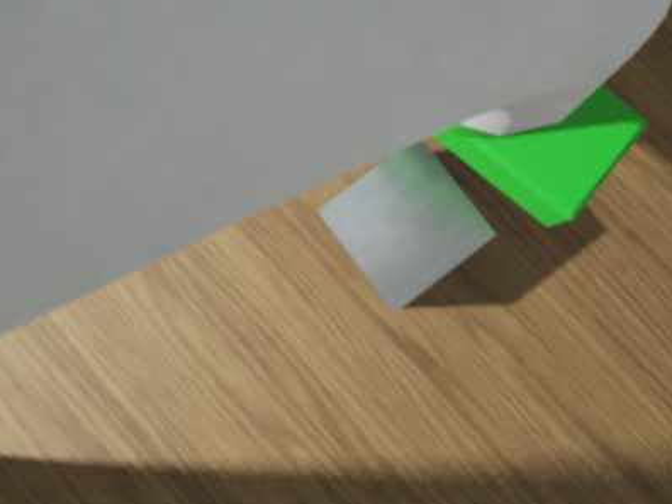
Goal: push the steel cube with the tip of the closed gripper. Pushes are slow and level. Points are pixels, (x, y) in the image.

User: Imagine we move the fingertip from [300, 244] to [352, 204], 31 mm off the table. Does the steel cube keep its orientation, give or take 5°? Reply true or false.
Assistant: false

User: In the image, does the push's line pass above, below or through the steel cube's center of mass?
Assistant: Above it

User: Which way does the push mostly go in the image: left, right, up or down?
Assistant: right
